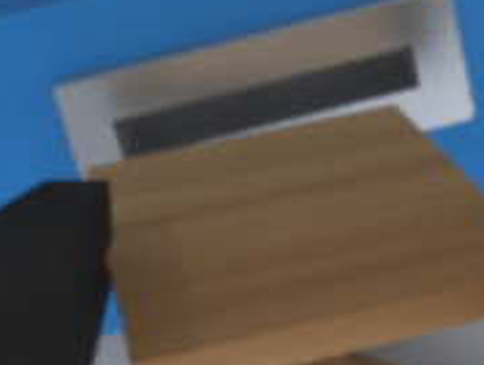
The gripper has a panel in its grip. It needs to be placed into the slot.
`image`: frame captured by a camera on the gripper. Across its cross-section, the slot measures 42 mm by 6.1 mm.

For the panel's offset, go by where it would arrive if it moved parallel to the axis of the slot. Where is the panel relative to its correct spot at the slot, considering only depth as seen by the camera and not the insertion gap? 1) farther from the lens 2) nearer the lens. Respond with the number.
1
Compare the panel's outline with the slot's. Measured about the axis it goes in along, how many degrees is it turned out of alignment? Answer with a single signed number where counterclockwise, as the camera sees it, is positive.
-6 degrees
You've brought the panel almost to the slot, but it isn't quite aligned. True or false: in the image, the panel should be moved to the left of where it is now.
False
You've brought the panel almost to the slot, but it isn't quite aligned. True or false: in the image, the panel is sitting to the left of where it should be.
True
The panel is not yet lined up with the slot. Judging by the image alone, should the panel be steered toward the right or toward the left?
Toward the right
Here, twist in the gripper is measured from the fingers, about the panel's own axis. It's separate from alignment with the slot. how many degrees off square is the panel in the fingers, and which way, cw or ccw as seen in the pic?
8° ccw
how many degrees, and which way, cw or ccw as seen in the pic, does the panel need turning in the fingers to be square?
8° cw
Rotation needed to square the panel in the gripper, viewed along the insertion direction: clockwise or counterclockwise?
Clockwise
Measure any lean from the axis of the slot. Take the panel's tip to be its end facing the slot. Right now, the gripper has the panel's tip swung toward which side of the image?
Left
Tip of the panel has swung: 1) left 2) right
1
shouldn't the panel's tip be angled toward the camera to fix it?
no
